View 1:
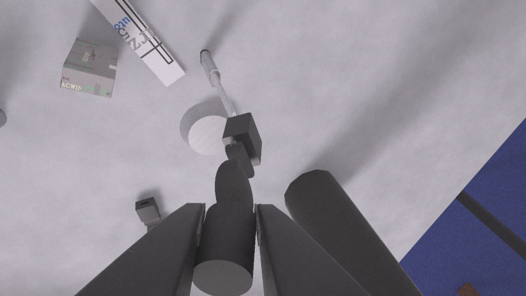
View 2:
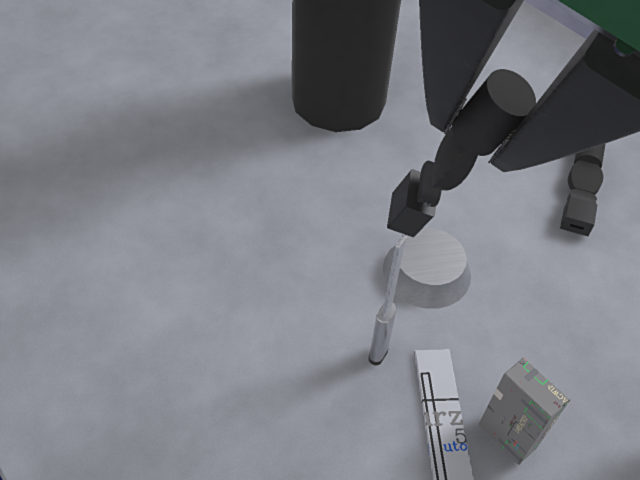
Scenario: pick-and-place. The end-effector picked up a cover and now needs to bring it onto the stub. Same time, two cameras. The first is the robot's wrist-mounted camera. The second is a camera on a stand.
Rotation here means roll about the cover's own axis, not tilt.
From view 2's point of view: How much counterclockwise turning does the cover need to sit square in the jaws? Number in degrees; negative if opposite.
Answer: -22

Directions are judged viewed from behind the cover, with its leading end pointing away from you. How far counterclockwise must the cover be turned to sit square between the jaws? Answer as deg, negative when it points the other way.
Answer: -22

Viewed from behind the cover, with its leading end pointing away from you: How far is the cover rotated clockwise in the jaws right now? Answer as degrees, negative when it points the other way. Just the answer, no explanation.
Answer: -22

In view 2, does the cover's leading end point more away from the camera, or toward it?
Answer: away
